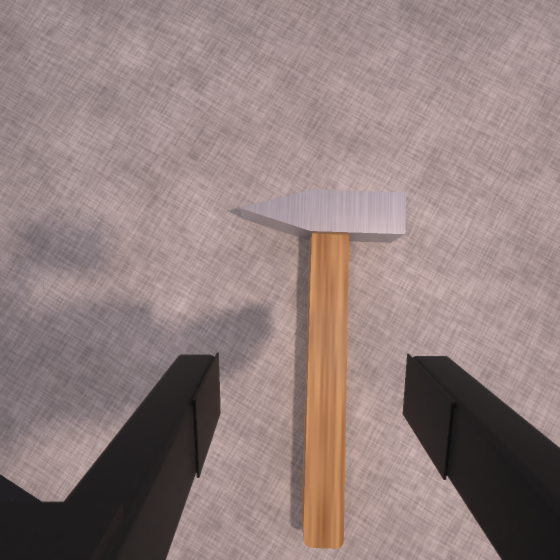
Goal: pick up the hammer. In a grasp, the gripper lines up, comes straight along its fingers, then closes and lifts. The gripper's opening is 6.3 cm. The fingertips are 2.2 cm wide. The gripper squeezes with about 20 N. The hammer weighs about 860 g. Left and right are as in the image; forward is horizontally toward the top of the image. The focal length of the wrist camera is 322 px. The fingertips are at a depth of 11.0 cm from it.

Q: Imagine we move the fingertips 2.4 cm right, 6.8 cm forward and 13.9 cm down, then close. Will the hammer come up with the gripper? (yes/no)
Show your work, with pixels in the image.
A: Open fingertips: [286, 254] and [366, 254]
Their height above the table: 1.6 cm
Way in: clear.
The fingers overlap it by 1.1 cm from their tips.
Width at the pads: 2.9 cm
Once gripped, the pads press on it head-on.
Weight: about 860 g
Center of mass: [333, 234]
The pads can hold that.
Answer: yes
